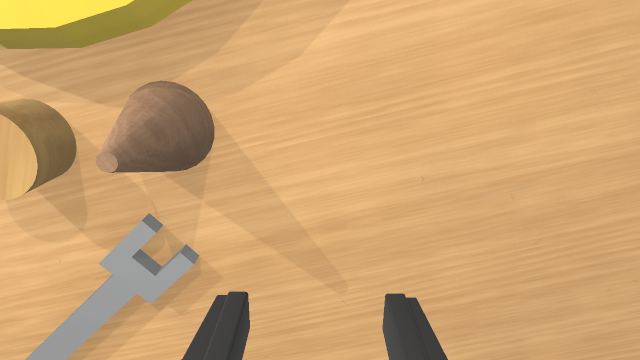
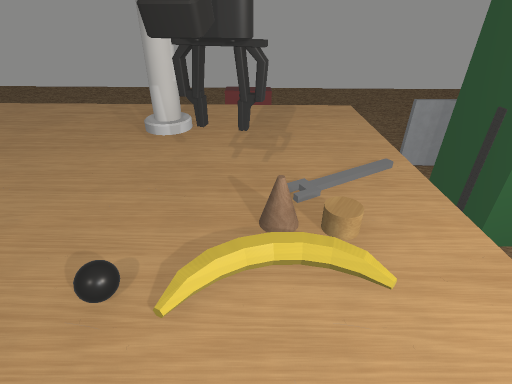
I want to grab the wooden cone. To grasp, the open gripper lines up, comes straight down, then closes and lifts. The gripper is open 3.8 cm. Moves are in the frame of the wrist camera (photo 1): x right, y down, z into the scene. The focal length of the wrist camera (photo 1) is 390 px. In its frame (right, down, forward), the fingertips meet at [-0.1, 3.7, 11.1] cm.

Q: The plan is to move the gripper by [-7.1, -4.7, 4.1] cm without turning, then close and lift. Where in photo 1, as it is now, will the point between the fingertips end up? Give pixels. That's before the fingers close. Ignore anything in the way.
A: [135, 154]

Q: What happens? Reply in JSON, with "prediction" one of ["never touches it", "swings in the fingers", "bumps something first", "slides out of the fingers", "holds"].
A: {"prediction": "holds"}

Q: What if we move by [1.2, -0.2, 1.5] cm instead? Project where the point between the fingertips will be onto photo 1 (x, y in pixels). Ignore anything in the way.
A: [355, 289]

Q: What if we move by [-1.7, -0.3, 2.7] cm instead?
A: [267, 275]
